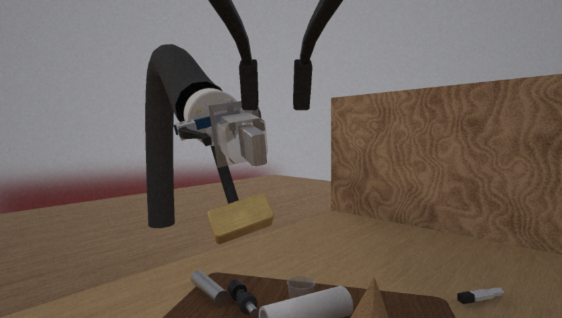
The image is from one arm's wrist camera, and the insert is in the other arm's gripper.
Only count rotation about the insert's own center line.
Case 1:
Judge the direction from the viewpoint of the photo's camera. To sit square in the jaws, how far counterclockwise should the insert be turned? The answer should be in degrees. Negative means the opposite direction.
5
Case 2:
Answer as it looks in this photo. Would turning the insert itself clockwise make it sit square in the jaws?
no
